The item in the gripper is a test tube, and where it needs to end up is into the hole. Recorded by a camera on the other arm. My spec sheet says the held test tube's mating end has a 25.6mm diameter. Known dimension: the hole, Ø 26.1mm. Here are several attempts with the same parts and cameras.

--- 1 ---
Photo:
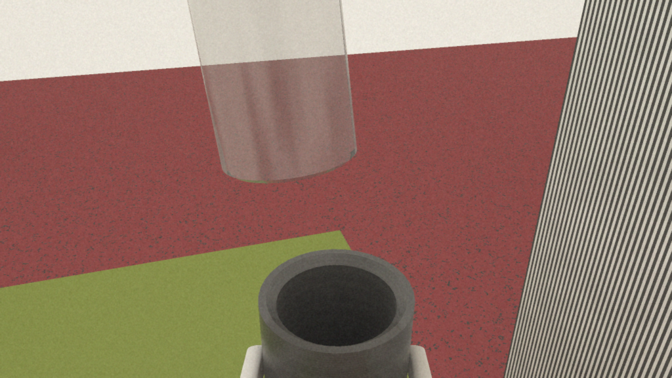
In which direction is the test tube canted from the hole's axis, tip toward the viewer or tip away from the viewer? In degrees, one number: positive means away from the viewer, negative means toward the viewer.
-7

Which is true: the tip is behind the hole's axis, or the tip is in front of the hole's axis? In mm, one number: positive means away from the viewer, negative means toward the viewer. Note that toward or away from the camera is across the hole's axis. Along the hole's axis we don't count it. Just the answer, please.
2.7

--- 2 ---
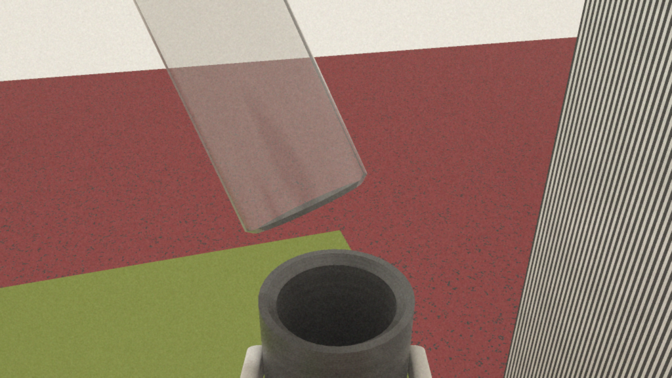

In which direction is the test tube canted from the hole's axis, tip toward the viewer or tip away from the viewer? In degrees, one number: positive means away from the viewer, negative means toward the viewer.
-24

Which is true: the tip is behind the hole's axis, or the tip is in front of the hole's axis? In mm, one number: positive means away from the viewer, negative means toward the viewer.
-1.3

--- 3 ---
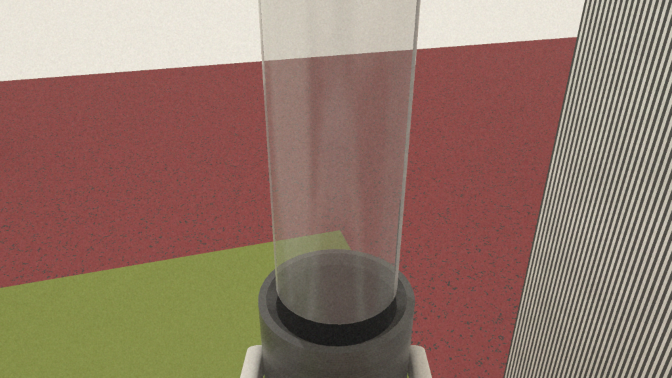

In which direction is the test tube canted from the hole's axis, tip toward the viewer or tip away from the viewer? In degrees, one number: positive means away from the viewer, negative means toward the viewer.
0

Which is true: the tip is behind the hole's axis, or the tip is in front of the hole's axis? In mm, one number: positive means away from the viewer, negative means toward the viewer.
0.0
